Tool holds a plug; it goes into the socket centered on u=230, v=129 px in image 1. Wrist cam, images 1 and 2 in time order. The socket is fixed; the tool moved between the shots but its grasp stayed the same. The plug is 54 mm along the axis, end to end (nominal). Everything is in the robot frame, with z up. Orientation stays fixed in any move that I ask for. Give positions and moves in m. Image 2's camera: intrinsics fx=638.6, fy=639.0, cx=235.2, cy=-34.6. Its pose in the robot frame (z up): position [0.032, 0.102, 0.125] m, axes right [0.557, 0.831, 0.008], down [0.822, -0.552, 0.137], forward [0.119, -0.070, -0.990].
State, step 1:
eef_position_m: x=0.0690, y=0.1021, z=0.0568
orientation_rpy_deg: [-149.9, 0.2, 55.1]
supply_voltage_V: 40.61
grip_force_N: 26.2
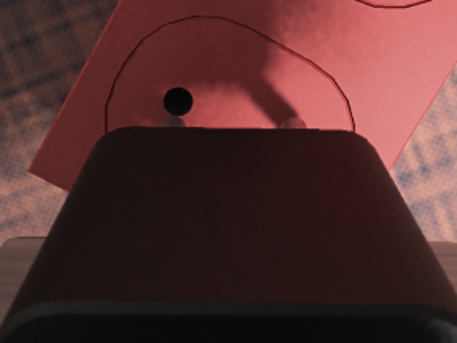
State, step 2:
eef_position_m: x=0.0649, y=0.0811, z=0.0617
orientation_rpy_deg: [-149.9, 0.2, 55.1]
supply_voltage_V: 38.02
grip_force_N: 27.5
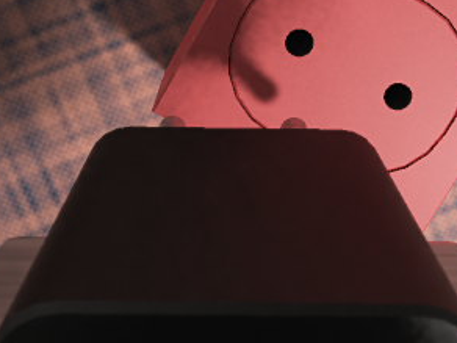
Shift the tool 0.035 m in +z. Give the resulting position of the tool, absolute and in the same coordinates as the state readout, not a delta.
x=0.0649, y=0.0811, z=0.0967

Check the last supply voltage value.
38.02 V

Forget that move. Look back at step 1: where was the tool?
x=0.0690, y=0.1021, z=0.0568
